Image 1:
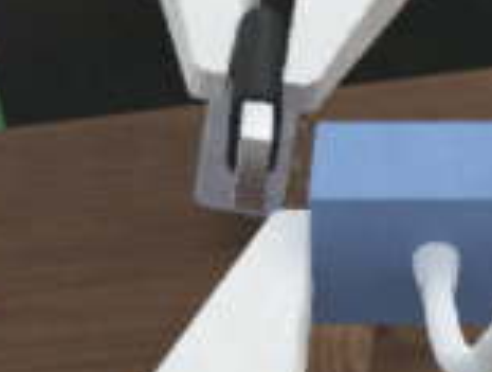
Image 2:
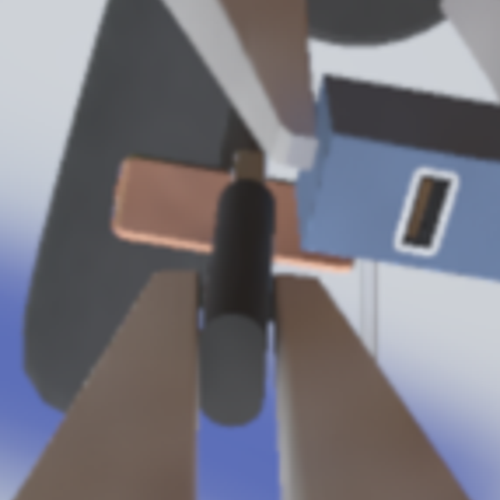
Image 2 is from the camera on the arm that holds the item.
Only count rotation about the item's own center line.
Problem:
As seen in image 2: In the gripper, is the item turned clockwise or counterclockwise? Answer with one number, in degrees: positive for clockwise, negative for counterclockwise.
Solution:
0
